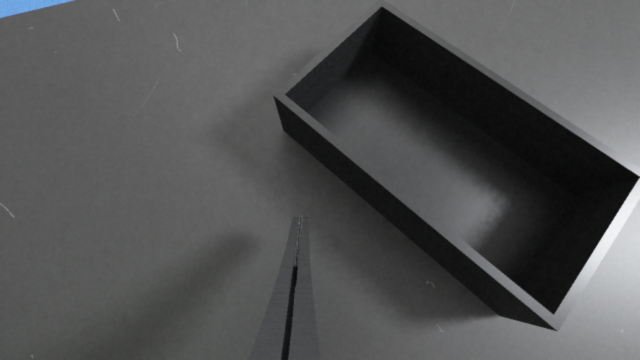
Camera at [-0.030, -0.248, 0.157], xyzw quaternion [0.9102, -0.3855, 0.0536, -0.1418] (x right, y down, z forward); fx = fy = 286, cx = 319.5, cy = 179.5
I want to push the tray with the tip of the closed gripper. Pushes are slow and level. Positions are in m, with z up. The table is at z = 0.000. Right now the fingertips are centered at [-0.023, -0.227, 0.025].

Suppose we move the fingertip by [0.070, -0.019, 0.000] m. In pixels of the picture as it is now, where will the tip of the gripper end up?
[428, 149]

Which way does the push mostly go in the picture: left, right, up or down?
right

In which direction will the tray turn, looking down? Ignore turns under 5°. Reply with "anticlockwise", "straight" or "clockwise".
straight

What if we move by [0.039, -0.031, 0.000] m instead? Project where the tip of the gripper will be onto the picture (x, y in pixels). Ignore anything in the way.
[408, 211]

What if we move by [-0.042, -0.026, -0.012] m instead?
[276, 336]

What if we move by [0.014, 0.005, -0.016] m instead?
[316, 203]
